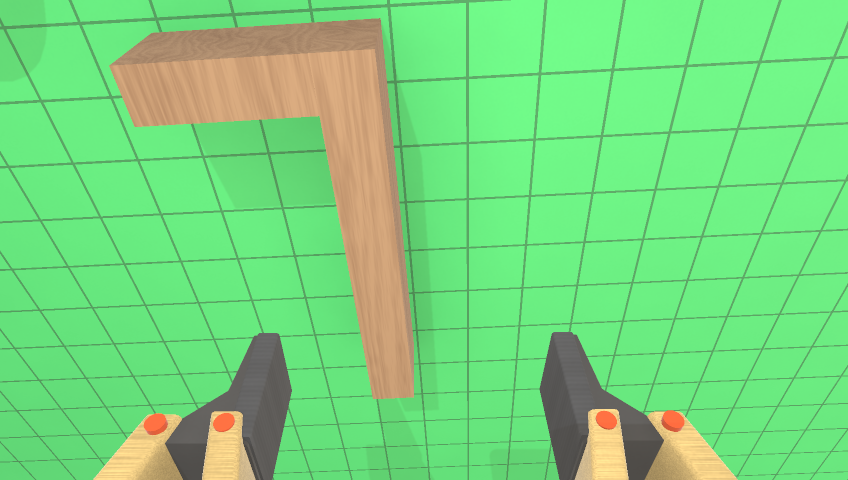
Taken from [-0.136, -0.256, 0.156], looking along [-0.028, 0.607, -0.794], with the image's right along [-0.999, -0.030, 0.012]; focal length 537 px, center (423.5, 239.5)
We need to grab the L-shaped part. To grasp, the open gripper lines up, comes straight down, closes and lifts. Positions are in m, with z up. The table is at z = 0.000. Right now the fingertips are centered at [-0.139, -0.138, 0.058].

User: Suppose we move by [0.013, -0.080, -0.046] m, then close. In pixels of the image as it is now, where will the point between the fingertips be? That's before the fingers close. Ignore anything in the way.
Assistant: [370, 15]

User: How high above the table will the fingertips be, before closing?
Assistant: 0.012 m

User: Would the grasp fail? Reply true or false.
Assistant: true

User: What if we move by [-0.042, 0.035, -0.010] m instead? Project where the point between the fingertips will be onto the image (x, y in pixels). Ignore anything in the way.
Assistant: [540, 407]

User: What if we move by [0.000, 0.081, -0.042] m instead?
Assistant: [412, 406]
